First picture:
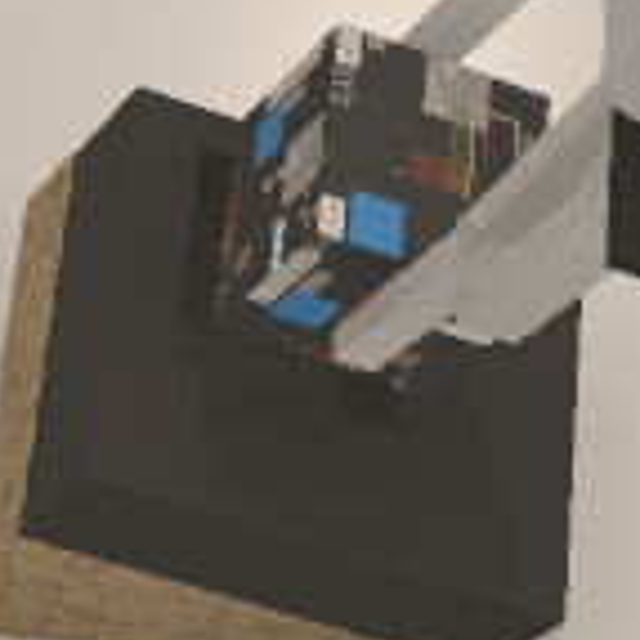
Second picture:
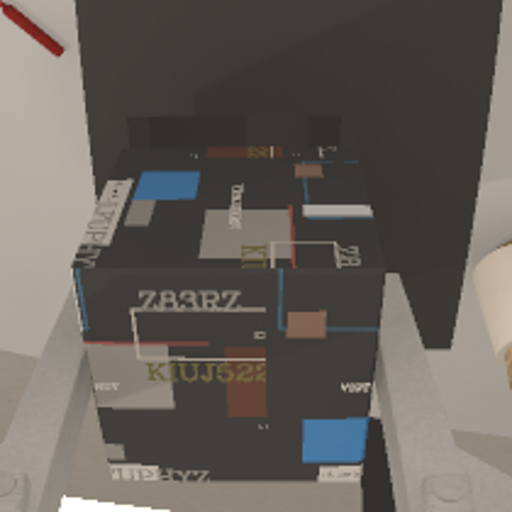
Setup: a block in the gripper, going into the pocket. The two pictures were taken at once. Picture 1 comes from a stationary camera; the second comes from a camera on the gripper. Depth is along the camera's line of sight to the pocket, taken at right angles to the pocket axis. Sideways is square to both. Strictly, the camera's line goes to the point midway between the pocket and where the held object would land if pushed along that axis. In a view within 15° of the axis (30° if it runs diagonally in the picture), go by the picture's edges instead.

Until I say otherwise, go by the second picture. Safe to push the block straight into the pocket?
Yes. It's lined up and straight, so slide it straight in.
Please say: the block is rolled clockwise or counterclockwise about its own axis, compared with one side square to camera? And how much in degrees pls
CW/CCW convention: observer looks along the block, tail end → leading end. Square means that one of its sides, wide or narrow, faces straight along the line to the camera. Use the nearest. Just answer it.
4° counterclockwise
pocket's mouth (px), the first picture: (296, 286)
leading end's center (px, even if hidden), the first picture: (327, 259)
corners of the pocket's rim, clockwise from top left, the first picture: (200, 145), (412, 217), (394, 429), (173, 359)
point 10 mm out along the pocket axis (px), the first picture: (318, 267)
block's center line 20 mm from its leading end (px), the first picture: (373, 218)
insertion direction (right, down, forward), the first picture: [-0.43, 0.45, 0.78]
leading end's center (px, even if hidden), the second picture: (239, 246)
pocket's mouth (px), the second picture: (241, 215)
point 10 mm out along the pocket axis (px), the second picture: (240, 236)
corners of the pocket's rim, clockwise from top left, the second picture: (126, 117), (354, 115), (342, 303), (145, 303)
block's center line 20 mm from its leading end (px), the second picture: (236, 297)
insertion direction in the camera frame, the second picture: [0.00, -0.56, 0.83]
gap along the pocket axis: 14.1 mm
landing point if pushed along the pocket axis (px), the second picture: (241, 215)
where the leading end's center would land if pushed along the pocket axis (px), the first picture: (296, 286)
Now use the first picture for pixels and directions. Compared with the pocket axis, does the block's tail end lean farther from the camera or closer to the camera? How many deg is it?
0°
